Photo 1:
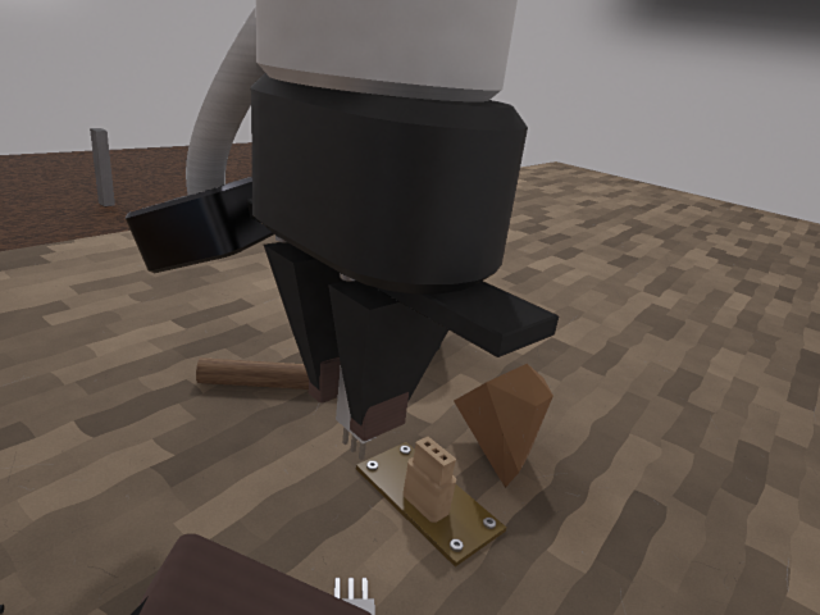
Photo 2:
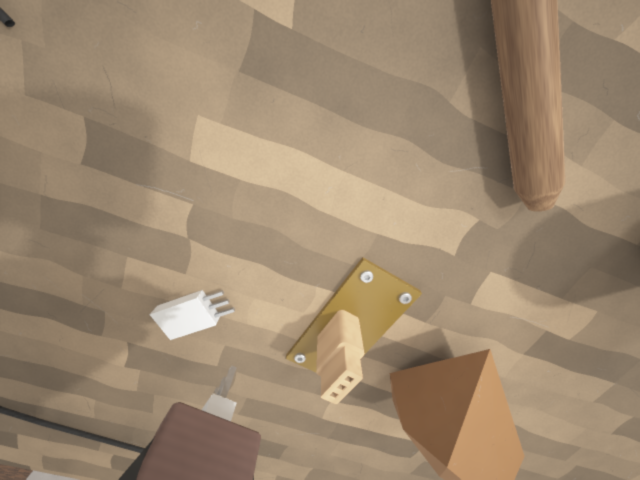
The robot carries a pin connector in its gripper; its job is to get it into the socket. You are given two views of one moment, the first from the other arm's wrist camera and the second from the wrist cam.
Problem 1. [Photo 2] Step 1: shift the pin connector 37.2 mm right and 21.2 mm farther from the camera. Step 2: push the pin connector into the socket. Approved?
Yes. It's already straight, so go ahead.
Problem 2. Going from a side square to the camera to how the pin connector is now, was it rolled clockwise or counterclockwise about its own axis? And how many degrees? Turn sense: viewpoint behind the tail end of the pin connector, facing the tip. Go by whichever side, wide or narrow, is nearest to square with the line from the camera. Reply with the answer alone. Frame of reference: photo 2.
10 degrees clockwise
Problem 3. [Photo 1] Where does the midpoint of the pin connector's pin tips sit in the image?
(353, 450)
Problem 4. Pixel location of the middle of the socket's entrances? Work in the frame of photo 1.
(435, 450)
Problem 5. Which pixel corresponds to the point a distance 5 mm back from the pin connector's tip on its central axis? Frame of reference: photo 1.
(354, 440)
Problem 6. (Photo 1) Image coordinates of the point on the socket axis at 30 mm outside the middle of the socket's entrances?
(446, 392)
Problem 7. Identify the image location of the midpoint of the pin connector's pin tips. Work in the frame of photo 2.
(225, 379)
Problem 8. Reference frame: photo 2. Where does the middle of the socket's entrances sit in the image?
(341, 387)
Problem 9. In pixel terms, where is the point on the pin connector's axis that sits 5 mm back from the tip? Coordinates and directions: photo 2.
(218, 396)
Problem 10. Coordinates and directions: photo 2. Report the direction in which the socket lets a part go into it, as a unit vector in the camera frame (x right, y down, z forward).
[0.01, -0.40, 0.92]
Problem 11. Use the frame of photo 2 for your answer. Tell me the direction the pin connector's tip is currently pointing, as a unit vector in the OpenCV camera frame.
[0.01, -0.40, 0.92]
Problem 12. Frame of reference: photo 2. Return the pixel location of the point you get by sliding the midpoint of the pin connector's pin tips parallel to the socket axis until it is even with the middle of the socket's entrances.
(241, 334)
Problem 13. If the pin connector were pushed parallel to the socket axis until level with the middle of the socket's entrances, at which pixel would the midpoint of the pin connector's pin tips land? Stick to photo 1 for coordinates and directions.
(349, 484)
